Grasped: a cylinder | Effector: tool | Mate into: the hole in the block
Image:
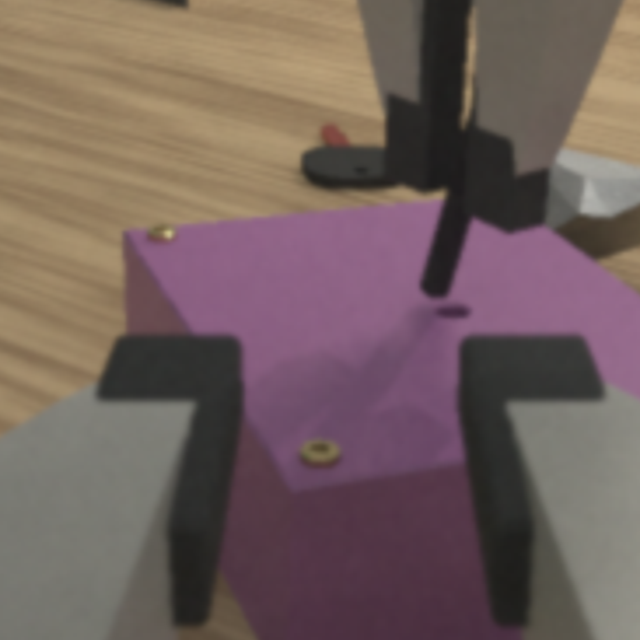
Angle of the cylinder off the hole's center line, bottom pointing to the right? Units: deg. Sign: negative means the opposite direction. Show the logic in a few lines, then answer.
Bottom at (433, 292)
10 mm back along its center line: (448, 240)
If it were straight, that would be at (437, 230)
The difference has a component of 12.0 px to the right
At about 6.69 px/mm, that's 12.0 / 6.69 = 1.8 mm
Its upper end leans asin(1.8 / 10) = 10° that way, so its bottom points to the left
Answer: -10
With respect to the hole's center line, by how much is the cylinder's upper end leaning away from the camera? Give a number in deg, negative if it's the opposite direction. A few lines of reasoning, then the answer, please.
If it were straight, the cylinder would be seen about 67° from end-on
It's seen about 54° from end-on
Its upper end leans 67 - 54 = 13° nearer to the camera, so its bottom points further from the camera
Answer: -13
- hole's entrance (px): (452, 310)
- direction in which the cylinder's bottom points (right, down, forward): [-0.19, 0.75, 0.63]
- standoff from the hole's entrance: 1.9 mm
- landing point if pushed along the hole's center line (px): (432, 303)
